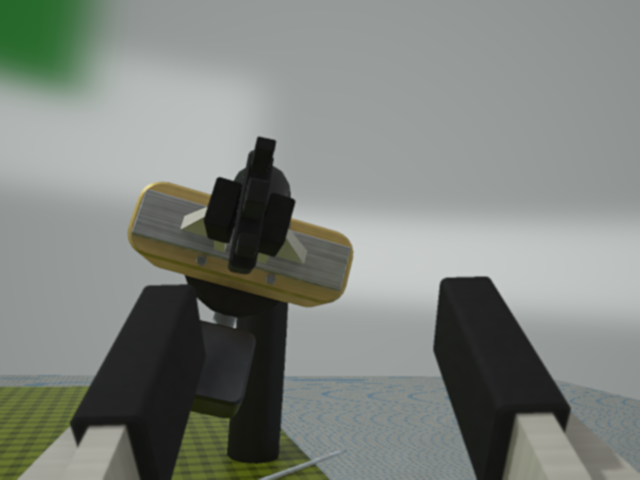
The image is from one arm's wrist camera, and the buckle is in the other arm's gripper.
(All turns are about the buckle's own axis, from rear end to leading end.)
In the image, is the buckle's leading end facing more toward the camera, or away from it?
Toward
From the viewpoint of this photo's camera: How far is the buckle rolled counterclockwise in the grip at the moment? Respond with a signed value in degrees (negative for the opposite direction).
6
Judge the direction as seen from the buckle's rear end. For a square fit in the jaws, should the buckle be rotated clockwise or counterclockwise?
Counterclockwise
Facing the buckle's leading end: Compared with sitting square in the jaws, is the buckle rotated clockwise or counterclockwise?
Counterclockwise
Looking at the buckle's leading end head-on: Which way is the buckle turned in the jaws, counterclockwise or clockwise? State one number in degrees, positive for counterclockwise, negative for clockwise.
6
